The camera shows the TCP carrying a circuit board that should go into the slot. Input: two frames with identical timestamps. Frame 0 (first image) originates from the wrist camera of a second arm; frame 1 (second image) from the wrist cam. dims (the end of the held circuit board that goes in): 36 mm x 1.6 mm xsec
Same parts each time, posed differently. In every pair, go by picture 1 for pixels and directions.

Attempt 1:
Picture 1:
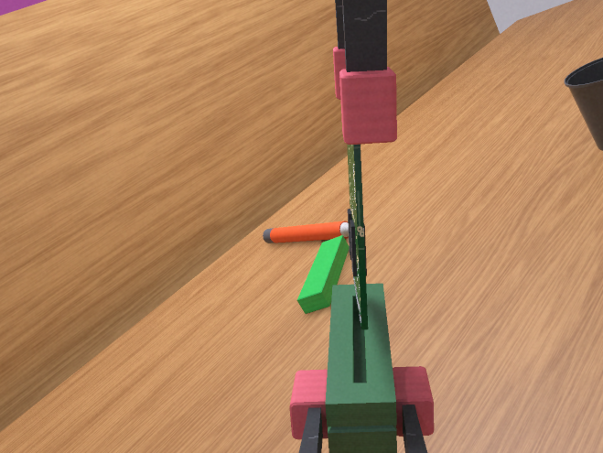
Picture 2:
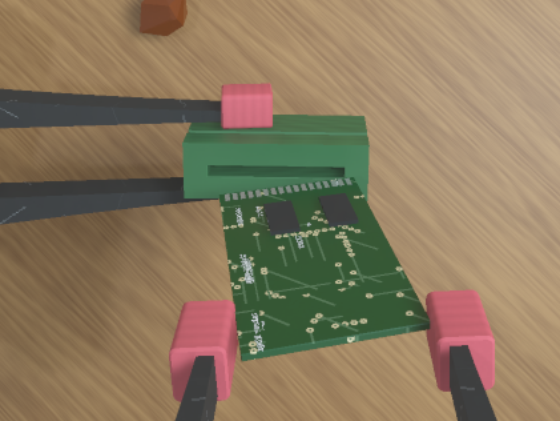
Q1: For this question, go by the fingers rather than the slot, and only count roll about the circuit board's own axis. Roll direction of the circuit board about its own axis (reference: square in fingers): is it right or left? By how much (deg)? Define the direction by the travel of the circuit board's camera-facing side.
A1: 0.1 degrees left

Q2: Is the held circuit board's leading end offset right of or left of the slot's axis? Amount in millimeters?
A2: 0.6 mm right

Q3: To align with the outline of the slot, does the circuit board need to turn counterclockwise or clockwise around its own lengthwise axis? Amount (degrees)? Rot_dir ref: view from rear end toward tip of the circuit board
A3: 3.6 degrees clockwise

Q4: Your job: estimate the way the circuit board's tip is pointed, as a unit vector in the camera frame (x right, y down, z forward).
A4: [0.05, 0.99, 0.16]

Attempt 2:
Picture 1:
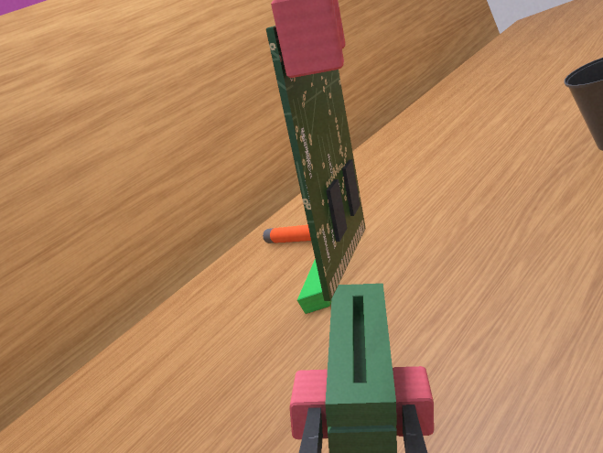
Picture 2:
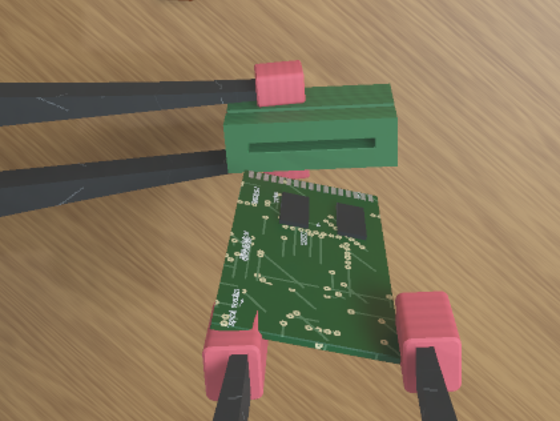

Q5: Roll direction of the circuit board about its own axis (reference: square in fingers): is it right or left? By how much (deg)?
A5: 14.9 degrees left

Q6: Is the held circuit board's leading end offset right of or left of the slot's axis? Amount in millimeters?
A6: 2.1 mm left

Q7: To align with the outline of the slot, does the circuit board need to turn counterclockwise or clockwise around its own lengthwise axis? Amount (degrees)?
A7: 14.9 degrees counterclockwise

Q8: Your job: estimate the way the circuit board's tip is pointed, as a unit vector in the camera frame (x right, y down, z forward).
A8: [0.16, 0.92, 0.35]
